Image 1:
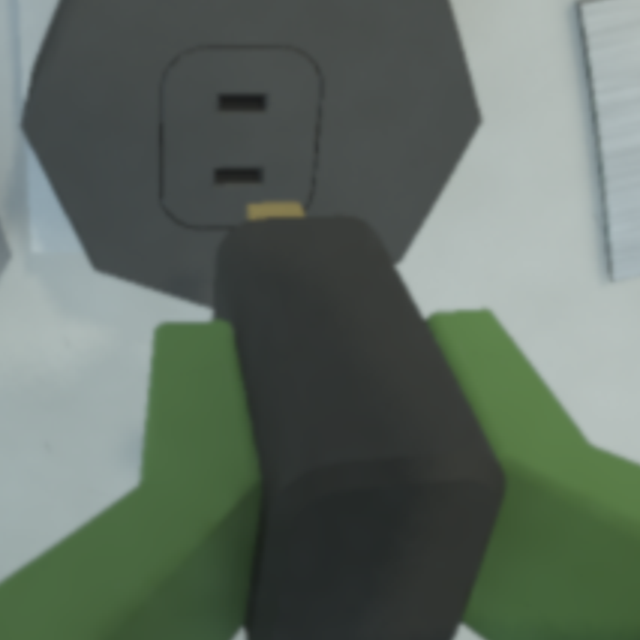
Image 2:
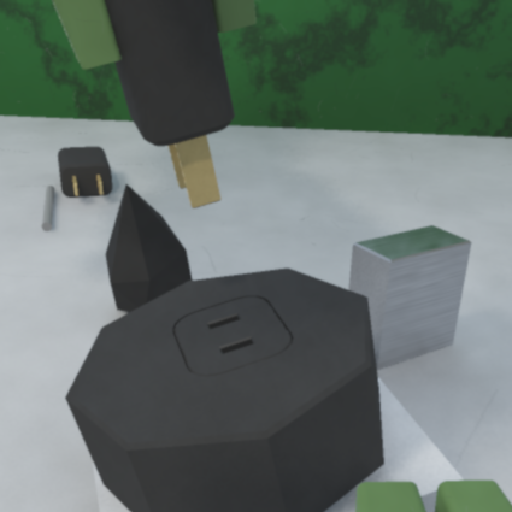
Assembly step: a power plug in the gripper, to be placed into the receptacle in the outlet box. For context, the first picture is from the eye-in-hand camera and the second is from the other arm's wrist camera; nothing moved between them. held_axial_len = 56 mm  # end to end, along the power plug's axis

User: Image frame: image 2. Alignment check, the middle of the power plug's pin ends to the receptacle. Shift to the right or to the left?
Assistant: Left

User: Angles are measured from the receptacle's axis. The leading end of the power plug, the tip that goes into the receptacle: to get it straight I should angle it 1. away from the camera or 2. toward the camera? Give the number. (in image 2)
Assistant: 2

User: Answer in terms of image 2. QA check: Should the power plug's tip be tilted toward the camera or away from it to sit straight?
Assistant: The tip should be tilted 2° toward the camera.

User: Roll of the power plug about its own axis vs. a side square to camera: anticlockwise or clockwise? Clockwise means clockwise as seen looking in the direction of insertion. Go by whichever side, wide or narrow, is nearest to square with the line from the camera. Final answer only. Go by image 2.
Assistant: Anticlockwise

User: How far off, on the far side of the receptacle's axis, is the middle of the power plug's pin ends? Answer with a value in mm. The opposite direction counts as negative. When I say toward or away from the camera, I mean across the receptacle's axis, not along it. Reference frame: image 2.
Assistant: -0.3
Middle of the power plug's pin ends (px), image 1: (269, 253)
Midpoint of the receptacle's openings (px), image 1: (240, 141)
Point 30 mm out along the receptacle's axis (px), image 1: (270, 234)
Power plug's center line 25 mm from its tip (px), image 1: (307, 370)
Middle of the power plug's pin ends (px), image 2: (199, 194)
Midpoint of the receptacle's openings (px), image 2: (230, 332)
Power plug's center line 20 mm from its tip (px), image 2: (176, 100)
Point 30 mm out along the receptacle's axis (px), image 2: (200, 218)
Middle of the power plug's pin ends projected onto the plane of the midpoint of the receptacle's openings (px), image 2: (234, 332)
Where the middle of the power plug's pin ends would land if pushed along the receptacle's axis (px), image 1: (233, 138)
